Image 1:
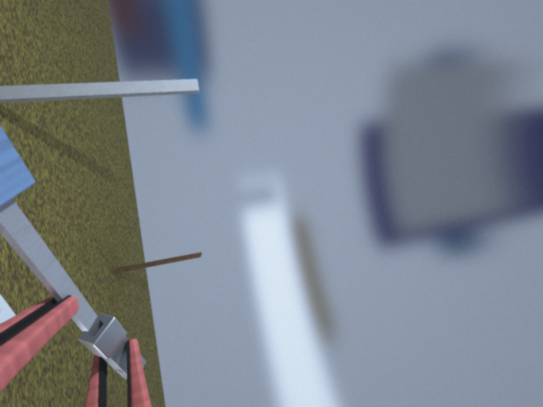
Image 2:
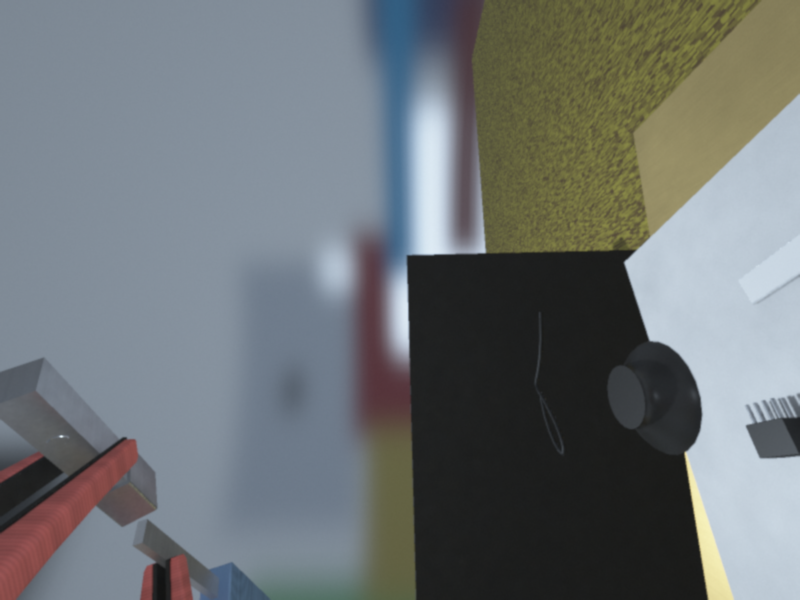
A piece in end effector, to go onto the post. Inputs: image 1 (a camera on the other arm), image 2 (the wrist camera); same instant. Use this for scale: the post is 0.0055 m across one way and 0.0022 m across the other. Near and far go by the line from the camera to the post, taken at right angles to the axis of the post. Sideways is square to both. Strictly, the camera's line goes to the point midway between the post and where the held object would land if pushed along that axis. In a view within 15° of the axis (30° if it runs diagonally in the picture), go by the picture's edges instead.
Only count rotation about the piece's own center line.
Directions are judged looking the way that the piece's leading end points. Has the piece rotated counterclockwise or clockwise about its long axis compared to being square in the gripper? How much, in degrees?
31.5° counterclockwise
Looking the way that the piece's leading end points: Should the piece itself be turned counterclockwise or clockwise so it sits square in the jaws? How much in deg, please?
31.5° clockwise
